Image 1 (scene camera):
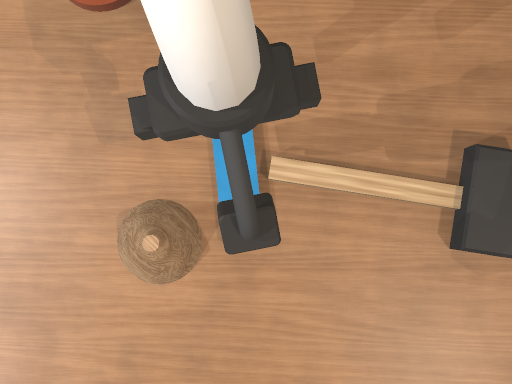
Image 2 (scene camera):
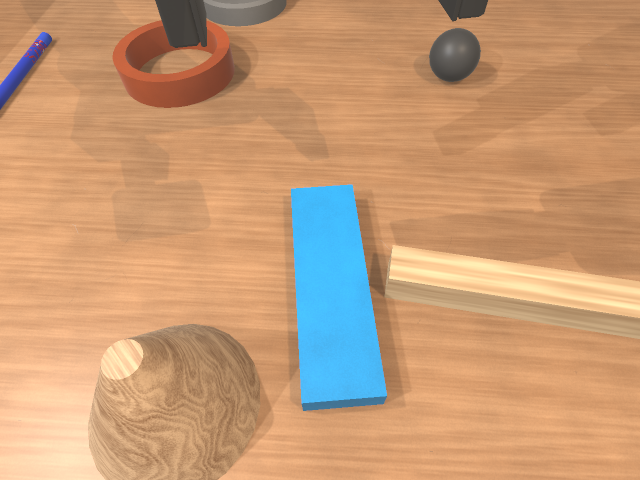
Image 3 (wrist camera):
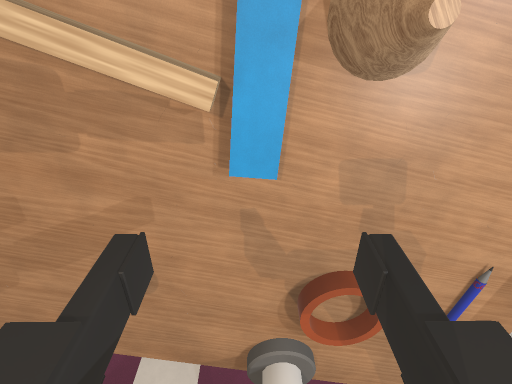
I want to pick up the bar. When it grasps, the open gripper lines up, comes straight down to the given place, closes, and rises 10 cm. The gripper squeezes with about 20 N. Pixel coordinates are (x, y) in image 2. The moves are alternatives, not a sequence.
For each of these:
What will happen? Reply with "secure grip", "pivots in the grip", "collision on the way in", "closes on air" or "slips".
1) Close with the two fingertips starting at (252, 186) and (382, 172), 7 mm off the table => closes on air
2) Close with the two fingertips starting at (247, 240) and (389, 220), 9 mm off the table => secure grip
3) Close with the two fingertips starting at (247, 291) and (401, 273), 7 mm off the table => collision on the way in
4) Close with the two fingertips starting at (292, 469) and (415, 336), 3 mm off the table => slips
